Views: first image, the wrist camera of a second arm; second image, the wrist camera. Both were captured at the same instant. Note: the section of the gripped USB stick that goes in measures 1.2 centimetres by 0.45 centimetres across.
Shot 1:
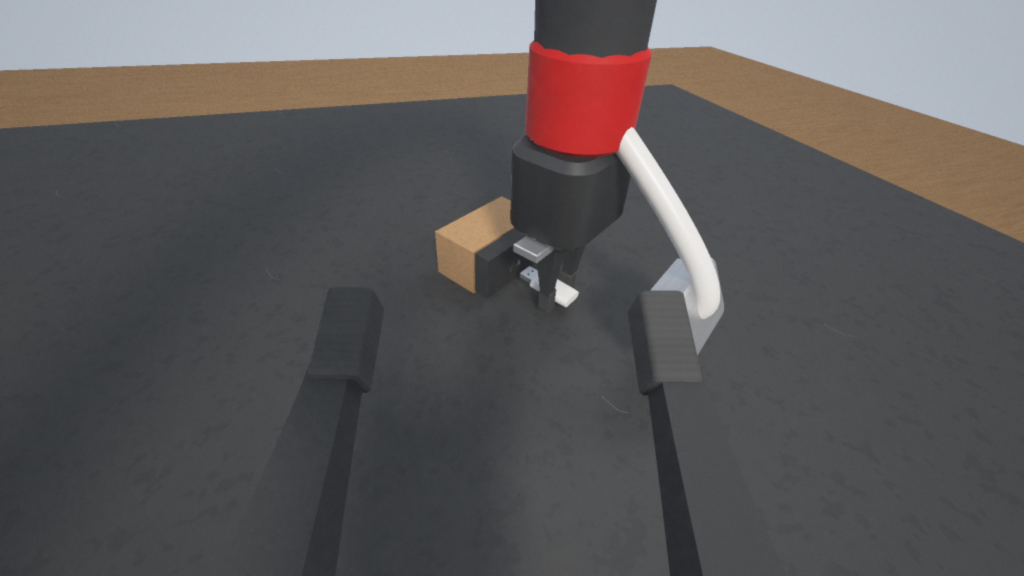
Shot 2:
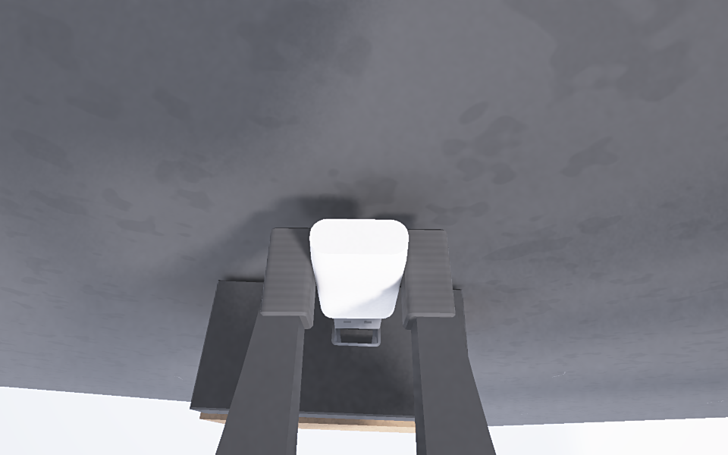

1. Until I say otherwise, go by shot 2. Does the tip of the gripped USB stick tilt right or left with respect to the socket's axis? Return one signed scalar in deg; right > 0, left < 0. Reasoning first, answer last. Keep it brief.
Tip at x=357, y=320
30 mm back along its center line: x=358, y=273
If it were straight, that would be at x=357, y=279
The difference has a component of 0.6 px right
At about 4.87 px/mm, that's 0.6 / 4.87 = 0.1 mm
Its back end leans asin(0.1 / 30) = 0° that way
Answer: 0

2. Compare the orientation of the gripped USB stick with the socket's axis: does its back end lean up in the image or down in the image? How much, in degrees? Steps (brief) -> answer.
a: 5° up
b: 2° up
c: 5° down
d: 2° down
Tip at x=357, y=320
30 mm back along its center line: x=358, y=273
If it were straight, that would be at x=357, y=279
The difference has a component of 5.4 px up in the image
At about 4.54 px/mm, that's 5.4 / 4.54 = 1.2 mm
Its back end leans asin(1.2 / 30) = 2° that way, so its tip points down in the image
Answer: b

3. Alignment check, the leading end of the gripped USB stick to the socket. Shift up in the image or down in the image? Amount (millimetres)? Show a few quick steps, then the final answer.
Tip at x=357, y=320, socket at x=356, y=334
Gap along the axis ≈ 10.1 mm
Pushed straight in, it lands at x=357, y=330
Its miss has a component of 4.0 px up in the image
Scale that way ≈ 3.44 px/mm
Offset = 4.0 / 3.44 = 1.2 mm
Answer: down, 1.2 mm
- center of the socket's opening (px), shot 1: x=515, y=264
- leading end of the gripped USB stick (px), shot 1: x=524, y=271
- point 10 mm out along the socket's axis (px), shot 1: x=524, y=270
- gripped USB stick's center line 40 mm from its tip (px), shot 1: x=566, y=295
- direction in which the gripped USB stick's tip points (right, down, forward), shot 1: [-0.76, -0.47, 0.44]
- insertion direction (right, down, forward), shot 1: [-0.77, -0.44, 0.46]
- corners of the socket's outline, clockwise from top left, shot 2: x=335, y=324, x=378, y=326, x=377, y=344, x=333, y=342
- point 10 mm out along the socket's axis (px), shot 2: x=356, y=324
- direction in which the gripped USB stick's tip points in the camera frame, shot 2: [-0.02, 0.52, 0.85]
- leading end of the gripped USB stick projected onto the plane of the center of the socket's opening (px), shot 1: x=514, y=266

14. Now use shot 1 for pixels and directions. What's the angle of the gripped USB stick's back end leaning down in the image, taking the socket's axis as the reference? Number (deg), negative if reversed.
2

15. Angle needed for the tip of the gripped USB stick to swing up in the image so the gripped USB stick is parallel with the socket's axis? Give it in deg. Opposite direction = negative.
-2
